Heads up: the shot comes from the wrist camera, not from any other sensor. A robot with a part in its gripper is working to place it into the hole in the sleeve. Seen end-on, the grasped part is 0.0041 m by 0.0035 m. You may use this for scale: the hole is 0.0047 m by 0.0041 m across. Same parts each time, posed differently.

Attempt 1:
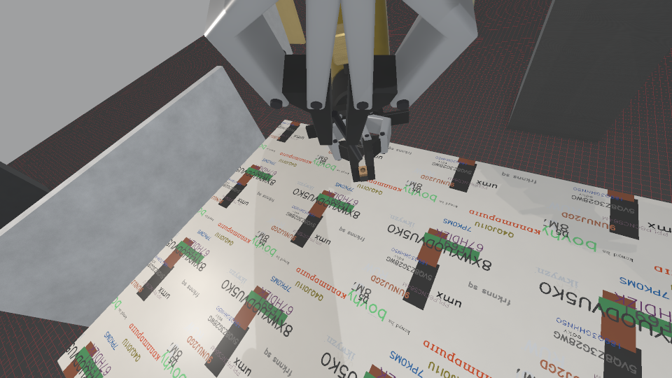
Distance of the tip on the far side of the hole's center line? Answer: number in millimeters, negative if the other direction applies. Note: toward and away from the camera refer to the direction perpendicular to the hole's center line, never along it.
1.1
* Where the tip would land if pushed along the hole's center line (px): (361, 168)

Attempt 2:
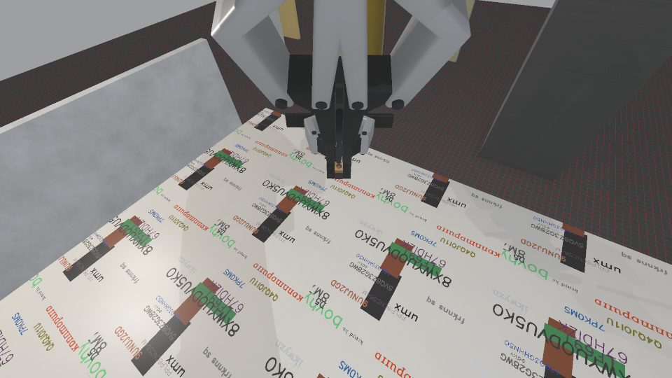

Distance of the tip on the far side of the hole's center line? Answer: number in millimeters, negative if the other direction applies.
0.0
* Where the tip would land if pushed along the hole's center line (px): (338, 166)

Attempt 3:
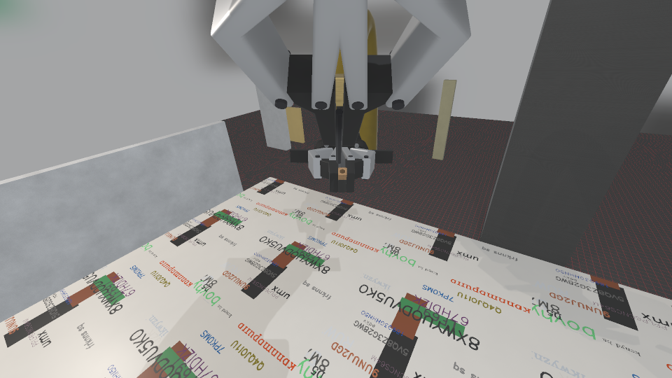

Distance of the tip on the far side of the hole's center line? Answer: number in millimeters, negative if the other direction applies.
1.2
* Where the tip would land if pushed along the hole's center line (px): (338, 170)

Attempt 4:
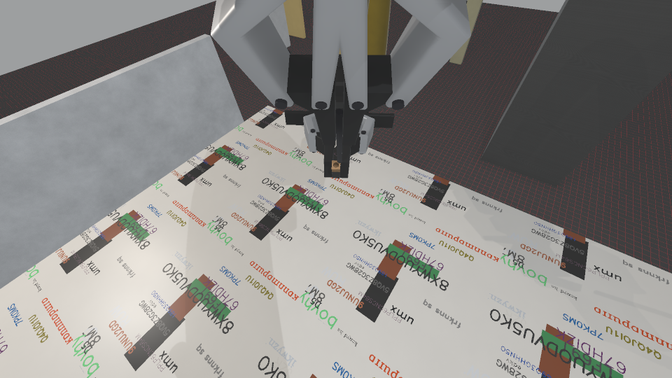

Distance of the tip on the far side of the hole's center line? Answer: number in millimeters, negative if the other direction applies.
0.5
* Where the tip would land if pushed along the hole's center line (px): (339, 164)
